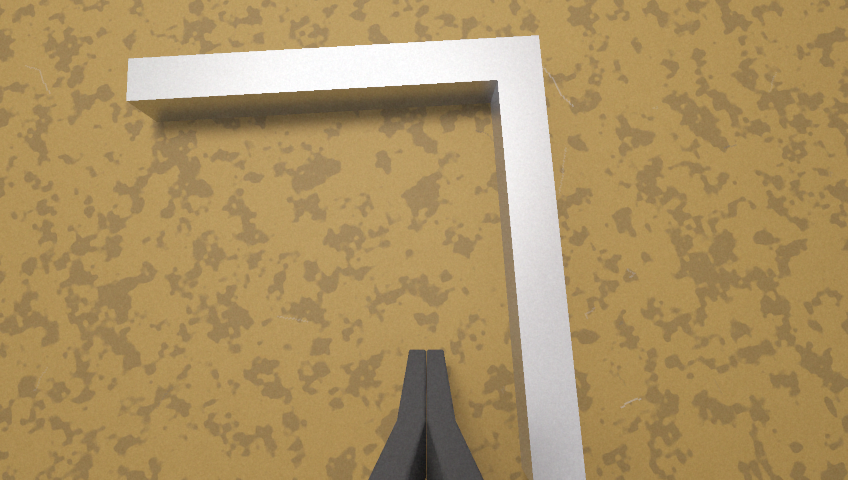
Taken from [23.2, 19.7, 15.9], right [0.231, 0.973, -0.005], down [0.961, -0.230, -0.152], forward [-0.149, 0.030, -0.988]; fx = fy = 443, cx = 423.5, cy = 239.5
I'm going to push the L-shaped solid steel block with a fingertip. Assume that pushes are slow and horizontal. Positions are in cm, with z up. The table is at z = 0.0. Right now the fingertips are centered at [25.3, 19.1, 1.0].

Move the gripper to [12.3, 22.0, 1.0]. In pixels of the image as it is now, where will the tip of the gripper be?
[421, 5]

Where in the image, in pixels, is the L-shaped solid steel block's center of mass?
[428, 168]

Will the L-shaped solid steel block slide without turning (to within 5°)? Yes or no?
Yes

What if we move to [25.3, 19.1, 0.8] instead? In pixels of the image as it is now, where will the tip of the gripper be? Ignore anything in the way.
[426, 377]
